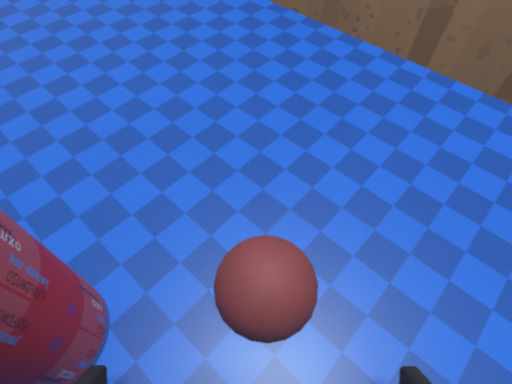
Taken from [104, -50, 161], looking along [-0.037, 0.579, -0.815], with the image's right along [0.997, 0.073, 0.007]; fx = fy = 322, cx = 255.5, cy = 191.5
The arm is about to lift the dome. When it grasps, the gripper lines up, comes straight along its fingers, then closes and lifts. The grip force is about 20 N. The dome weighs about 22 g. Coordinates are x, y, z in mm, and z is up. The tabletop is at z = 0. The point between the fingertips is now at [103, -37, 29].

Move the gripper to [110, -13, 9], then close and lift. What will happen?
It slips out as the fingers close.

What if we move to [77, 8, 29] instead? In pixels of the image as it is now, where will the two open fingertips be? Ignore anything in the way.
[83, 254] and [320, 256]
